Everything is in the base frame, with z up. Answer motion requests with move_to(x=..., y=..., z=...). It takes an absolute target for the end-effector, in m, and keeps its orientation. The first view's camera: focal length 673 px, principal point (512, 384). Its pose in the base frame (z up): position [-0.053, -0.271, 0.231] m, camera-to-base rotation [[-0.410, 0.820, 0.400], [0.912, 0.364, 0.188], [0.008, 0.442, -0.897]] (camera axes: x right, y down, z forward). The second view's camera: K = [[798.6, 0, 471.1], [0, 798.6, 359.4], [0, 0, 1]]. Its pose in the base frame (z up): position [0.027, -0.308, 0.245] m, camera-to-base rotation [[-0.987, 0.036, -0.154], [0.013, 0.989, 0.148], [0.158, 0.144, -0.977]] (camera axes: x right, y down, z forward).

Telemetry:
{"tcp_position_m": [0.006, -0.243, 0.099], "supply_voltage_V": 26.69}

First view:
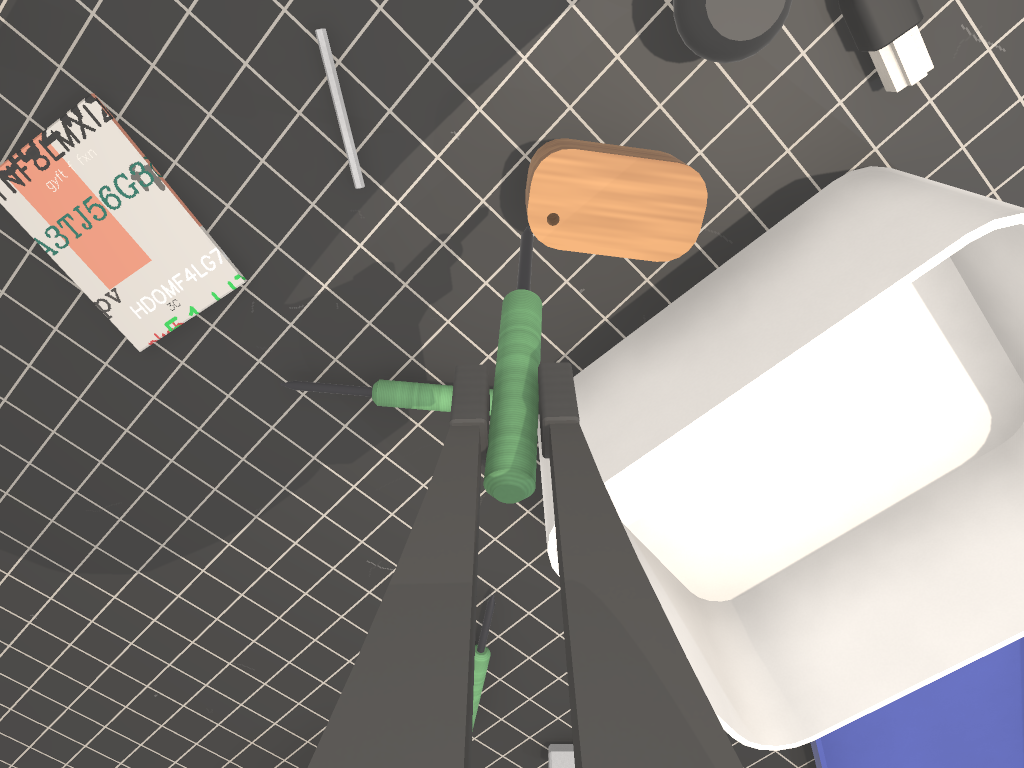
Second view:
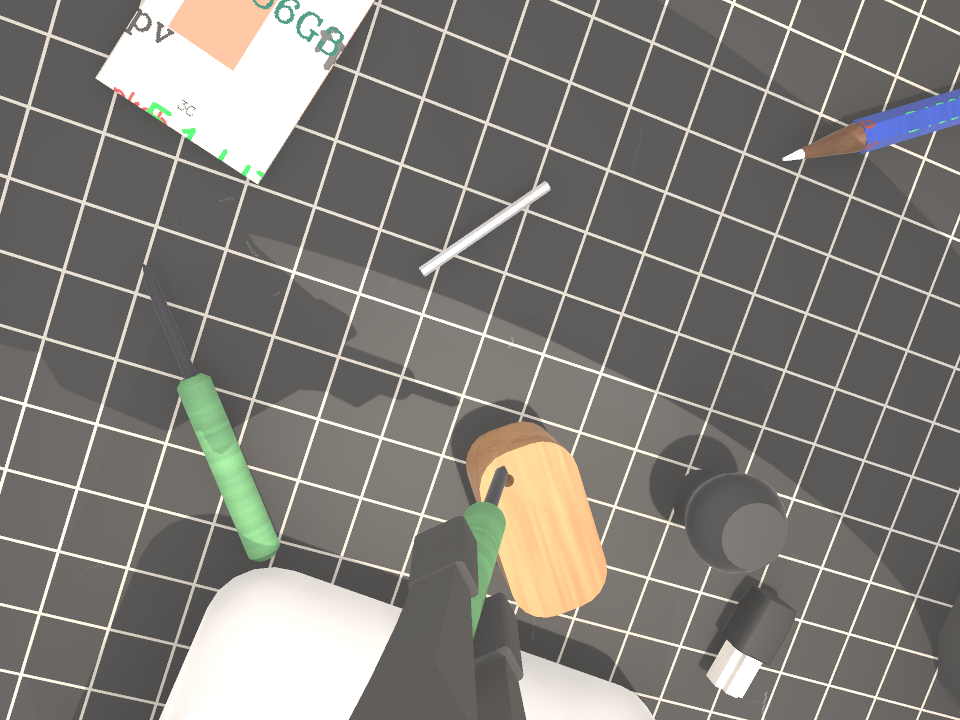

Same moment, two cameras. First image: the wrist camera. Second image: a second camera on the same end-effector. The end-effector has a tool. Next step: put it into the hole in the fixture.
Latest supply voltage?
26.69 V
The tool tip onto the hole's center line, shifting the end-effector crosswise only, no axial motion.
move_to(x=0.003, y=-0.236, z=0.099)
